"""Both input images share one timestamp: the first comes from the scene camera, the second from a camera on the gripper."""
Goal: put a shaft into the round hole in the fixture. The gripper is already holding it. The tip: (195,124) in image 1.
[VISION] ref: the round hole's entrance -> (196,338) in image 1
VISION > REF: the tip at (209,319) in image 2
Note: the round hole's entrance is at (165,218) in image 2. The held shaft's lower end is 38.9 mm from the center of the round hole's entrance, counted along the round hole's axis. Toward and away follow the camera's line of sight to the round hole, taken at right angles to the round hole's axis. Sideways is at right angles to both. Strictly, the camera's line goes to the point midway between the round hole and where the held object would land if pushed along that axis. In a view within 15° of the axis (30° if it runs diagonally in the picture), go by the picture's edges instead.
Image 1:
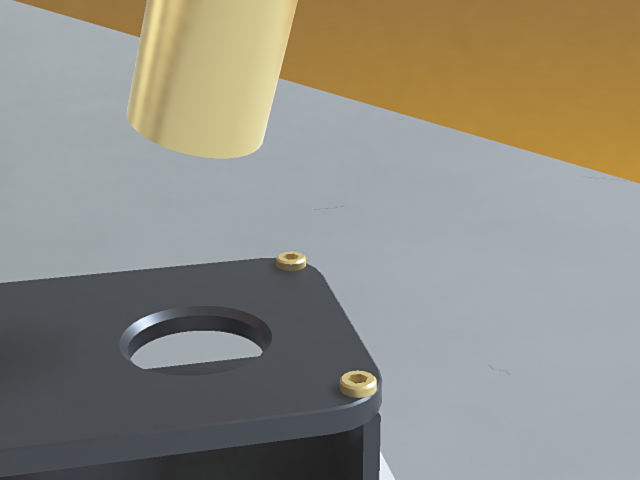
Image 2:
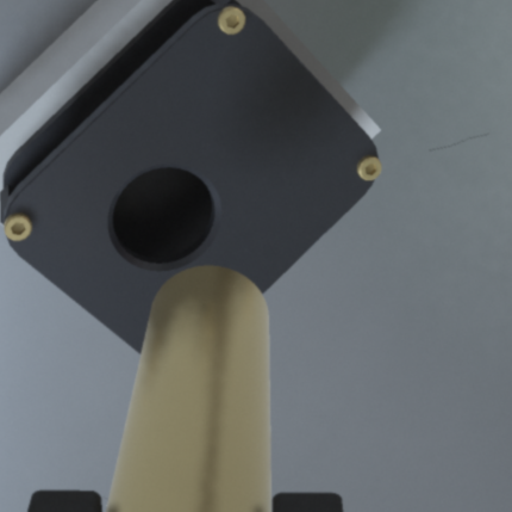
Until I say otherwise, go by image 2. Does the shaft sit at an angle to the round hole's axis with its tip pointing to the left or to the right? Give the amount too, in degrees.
15 deg right
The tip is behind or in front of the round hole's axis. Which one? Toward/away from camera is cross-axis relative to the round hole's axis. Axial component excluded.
Behind
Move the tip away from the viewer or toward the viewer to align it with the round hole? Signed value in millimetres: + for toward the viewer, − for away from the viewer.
6
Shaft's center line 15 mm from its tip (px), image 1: (212,45)
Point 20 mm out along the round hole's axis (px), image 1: (191,237)
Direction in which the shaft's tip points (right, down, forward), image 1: [-0.24, 0.85, 0.48]
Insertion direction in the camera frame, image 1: [0.00, 0.93, 0.37]
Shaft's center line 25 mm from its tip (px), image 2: (201,393)
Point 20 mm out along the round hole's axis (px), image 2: (181,254)
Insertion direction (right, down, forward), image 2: [-0.27, -0.26, 0.93]
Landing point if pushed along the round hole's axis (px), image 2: (174,239)
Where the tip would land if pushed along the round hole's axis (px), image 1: (204,324)
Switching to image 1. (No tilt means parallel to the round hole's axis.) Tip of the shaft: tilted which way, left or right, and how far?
13° to the left
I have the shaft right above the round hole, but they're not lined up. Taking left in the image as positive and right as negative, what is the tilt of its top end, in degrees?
-13°
